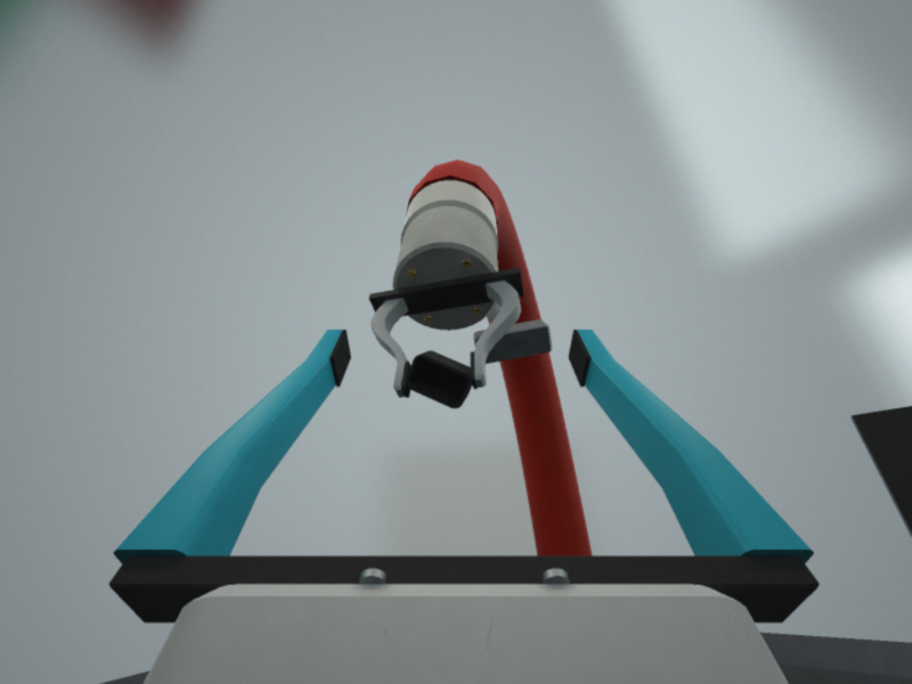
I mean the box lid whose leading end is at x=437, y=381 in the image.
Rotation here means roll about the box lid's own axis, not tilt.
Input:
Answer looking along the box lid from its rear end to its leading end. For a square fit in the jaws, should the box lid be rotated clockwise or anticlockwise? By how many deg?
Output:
clockwise, 31 deg

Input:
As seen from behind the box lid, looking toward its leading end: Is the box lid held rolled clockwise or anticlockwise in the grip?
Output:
anticlockwise

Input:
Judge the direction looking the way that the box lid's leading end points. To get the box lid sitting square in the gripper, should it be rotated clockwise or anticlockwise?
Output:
clockwise
